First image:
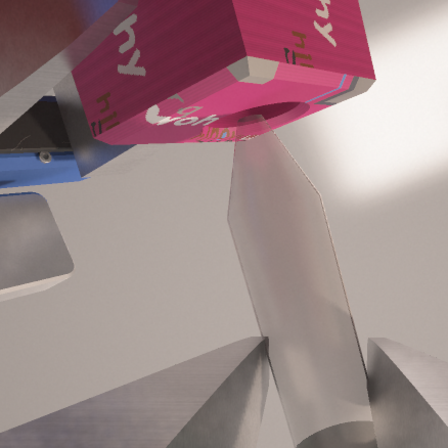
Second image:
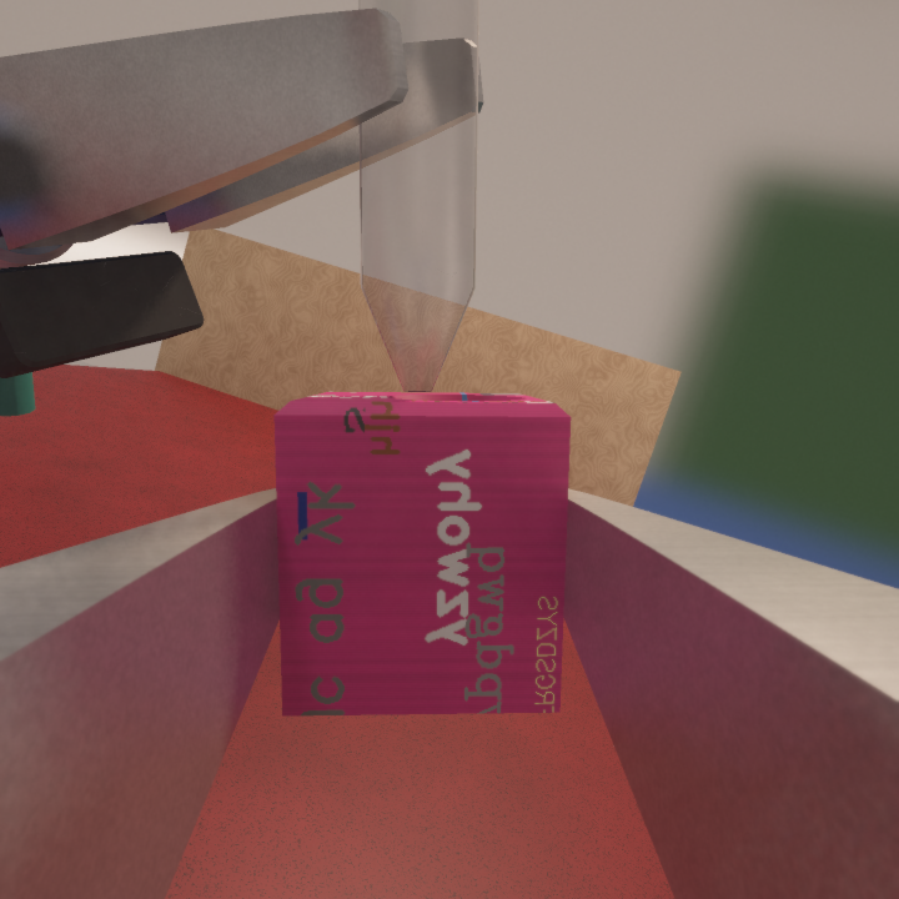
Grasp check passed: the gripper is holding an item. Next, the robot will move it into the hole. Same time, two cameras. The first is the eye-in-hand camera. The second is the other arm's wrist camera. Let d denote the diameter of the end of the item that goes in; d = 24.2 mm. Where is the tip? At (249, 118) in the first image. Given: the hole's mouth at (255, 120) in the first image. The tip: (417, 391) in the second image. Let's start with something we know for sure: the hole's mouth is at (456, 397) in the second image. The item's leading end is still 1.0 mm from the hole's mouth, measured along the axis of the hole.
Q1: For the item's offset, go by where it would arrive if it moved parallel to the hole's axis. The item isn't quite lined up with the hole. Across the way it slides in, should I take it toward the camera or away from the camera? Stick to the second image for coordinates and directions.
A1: toward

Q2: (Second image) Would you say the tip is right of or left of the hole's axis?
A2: left

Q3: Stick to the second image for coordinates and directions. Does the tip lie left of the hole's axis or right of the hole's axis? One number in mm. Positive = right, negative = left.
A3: -8.2
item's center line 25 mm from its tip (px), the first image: (277, 220)
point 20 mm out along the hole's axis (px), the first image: (276, 197)
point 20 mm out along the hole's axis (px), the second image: (457, 299)
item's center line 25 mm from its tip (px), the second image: (418, 272)
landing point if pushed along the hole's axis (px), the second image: (417, 396)
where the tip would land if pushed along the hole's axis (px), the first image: (248, 114)

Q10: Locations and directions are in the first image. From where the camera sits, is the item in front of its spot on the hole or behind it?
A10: in front

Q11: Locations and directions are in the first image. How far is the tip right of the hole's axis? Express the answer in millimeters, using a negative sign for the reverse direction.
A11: -1.3

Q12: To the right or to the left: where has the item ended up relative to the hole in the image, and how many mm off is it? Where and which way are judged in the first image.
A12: To the left, 1.3 mm
